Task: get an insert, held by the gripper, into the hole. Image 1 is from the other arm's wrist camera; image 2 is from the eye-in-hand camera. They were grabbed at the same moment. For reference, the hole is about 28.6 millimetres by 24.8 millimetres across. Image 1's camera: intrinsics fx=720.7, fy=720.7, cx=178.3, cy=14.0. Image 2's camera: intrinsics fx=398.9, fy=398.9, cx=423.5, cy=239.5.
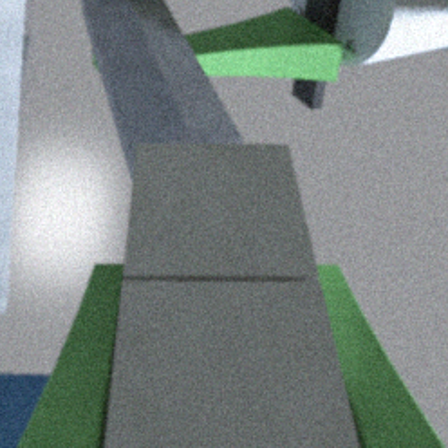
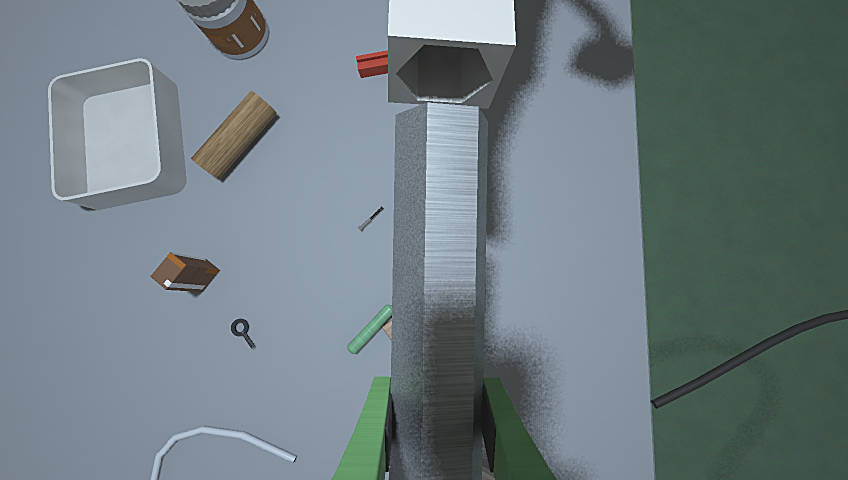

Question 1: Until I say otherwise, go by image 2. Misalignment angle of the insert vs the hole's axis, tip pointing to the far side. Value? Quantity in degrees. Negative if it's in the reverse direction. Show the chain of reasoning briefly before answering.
If it were straight, the insert would be seen about 59° from end-on
It's seen about 73° from end-on
Its tail end leans 73 - 59 = 14° to the far side, so its tip points to the near side
Answer: -14

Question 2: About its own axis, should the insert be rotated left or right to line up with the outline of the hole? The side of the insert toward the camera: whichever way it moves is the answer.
Left

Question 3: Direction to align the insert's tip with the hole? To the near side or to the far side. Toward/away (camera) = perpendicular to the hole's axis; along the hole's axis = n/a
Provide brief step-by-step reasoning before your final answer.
Image 2: tip at (442, 118), hole at (444, 76)
Image 1: tip at (192, 179), hole at (211, 212)
Let g be the gap along the axis, d the offset away from image 2's camera, and s the offset to the right in image 2
s ≈ -0.6 mm
In image 2 it looks 11.2 mm out along the axis: 0.8 g + 0.59 d = 11.2
In image 1 it looks -3.6 mm across the axis (right is positive): -0.98 d + 0.19 s = -3.6
Solving: g = 11.4 mm, d = 3.6 mm
Answer: Near side
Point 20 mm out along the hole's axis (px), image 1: (207, 155)
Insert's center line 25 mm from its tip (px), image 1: (167, 117)
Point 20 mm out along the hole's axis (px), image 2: (444, 139)
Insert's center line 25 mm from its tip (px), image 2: (441, 203)
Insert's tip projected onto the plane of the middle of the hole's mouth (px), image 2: (442, 84)
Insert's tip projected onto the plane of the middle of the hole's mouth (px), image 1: (193, 213)

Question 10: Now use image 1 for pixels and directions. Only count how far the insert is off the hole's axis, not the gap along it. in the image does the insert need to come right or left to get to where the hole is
right
